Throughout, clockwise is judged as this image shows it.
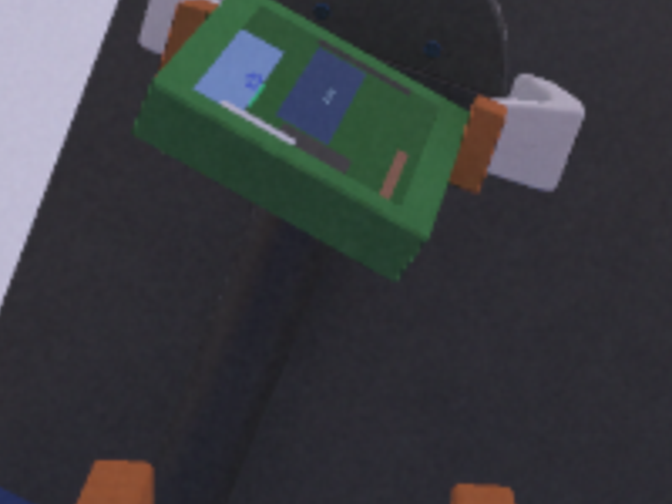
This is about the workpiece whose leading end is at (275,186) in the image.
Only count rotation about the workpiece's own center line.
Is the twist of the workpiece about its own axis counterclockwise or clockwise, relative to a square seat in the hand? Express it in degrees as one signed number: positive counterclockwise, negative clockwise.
-12
